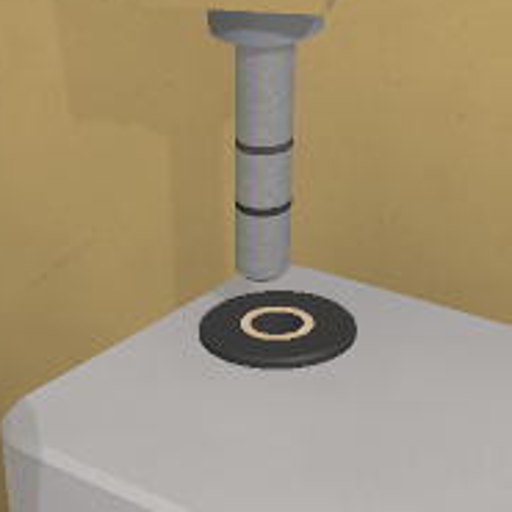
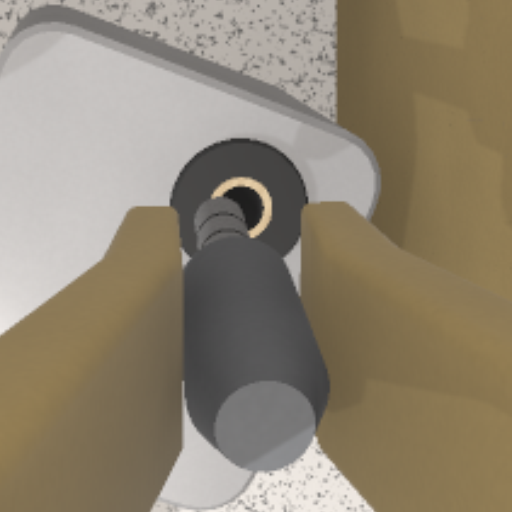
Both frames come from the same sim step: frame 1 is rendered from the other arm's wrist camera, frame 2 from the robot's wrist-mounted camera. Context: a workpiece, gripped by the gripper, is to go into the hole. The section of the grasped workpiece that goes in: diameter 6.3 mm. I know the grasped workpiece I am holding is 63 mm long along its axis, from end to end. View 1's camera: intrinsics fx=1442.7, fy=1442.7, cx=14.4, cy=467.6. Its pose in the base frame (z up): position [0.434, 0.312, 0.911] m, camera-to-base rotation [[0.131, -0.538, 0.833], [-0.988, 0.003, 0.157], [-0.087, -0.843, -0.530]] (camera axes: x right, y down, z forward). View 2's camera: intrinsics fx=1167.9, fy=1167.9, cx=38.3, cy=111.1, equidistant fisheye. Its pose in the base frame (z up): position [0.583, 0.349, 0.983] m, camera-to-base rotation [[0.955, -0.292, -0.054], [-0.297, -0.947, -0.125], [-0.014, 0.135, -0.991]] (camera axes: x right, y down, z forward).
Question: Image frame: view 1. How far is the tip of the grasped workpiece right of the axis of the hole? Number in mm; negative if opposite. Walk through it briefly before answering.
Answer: Leading end at (262, 272), hole at (277, 322)
Gap along the axis ≈ 8.6 mm
Pushed straight in, it lands at (261, 337)
Its miss has a component of 15.1 px left
Scale that way ≈ 8.26 px/mm
Offset = 15.1 / 8.26 = 1.8 mm
So: -1.8

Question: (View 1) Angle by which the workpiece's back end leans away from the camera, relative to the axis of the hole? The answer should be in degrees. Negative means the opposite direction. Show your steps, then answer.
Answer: If it were straight, the workpiece would be seen about 65° from end-on
It's seen about 60° from end-on
Its back end leans 65 - 60 = 5° closer to the camera, so its leading end points farther from the camera
So: -5

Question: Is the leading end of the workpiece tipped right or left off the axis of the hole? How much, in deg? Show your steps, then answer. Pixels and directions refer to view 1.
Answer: Leading end at (262, 272)
20 mm back along its center line: (264, 113)
If it were straight, that would be at (262, 108)
The difference has a component of 1.8 px right
At about 9.15 px/mm, that's 1.8 / 9.15 = 0.2 mm
Its back end leans asin(0.2 / 20) = 1° that way, so its leading end points left
So: Left, 1°

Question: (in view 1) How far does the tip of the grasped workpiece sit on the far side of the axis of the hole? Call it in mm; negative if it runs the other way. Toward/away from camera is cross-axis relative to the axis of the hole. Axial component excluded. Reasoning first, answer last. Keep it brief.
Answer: View 1: leading end at (262, 272), hole at (277, 322)
View 2: leading end at (218, 218), hole at (240, 209)
Let g be the gap along the axis, d the offset away from view 1's camera, and s the offset to the right in view 1
s ≈ -1.8 mm
In view 1 it looks 6.0 mm out along the axis: 0.89 g + 0.45 d = 6.0
In view 2 it looks -3.0 mm across the axis (right is positive): 0.94 d - 0.34 s = -3.0
Solving: g = 8.7 mm, d = -3.8 mm
So: -3.8
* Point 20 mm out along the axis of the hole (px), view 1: (278, 169)
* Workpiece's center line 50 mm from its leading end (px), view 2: (251, 363)
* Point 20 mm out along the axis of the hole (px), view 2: (265, 245)
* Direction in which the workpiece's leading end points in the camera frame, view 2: [0.09, -0.17, 0.98]
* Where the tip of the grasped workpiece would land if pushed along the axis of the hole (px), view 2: (210, 204)

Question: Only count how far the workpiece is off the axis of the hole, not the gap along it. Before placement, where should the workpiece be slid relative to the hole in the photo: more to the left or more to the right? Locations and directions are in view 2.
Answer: It should be slid more to the right.

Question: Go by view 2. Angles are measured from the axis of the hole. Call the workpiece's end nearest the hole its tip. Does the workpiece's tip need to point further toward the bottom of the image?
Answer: Yes

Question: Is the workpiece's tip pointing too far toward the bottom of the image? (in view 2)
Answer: No
